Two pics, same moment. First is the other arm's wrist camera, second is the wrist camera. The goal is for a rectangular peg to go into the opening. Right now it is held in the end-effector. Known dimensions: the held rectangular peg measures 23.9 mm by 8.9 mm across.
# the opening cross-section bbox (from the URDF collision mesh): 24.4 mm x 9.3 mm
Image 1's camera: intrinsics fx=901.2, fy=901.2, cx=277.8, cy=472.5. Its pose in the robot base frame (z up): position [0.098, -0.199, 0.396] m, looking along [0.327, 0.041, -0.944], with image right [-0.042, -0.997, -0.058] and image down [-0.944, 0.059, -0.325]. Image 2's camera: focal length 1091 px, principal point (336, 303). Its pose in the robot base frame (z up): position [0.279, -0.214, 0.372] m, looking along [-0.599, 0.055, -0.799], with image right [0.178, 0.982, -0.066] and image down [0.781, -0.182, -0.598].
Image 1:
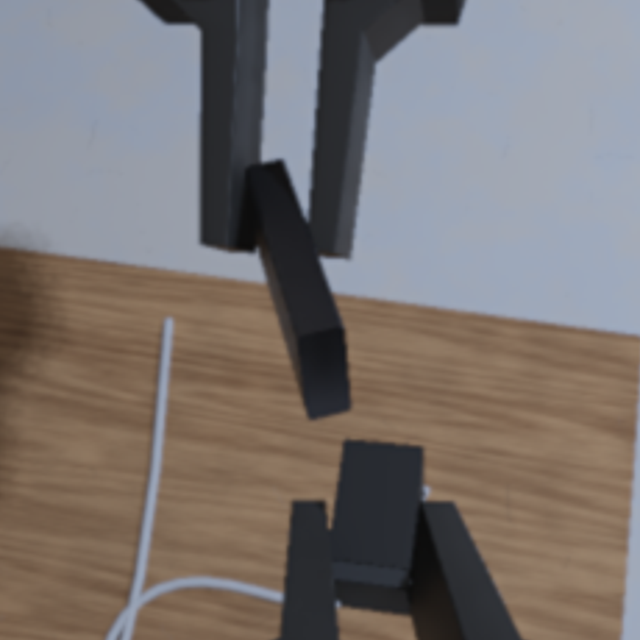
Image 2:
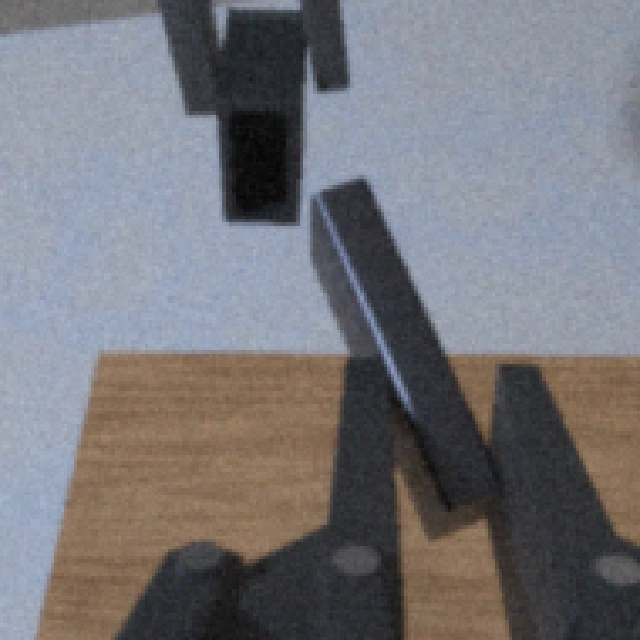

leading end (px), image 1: (325, 376)
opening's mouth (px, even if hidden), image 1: (387, 467)
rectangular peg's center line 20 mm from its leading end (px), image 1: (301, 301)
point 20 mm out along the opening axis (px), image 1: (400, 365)
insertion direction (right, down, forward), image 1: [-0.16, 0.95, -0.27]
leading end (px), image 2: (336, 221)
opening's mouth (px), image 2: (259, 167)
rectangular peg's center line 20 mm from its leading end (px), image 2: (386, 334)
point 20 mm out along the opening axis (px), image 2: (250, 258)
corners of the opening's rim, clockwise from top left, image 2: (228, 110), (287, 112), (287, 219), (234, 217)
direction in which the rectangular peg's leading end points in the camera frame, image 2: [-0.37, -0.87, 0.34]
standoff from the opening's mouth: 15.0 mm
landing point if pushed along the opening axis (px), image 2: (338, 153)
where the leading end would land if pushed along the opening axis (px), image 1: (313, 453)
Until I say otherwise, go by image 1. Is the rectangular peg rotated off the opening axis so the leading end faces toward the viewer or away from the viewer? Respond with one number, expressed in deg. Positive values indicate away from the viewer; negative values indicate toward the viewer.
-20.1
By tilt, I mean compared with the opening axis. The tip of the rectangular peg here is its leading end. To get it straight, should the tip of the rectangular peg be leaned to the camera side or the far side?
Lean it 20.1° to the far side.
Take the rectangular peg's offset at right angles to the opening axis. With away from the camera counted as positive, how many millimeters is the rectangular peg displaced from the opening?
-2.1 mm
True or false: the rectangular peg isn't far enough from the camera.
True
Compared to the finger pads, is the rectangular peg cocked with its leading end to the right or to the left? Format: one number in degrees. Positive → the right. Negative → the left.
23.4
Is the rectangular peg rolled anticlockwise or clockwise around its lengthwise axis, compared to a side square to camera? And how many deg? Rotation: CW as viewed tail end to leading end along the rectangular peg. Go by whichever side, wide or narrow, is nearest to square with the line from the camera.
7.8° anticlockwise
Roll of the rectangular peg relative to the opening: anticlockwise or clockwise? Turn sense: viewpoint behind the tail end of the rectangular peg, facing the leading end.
anticlockwise
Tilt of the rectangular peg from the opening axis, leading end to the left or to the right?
right
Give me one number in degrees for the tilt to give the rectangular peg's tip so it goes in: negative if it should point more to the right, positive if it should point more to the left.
+21.1°
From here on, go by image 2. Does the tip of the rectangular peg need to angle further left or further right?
Further right
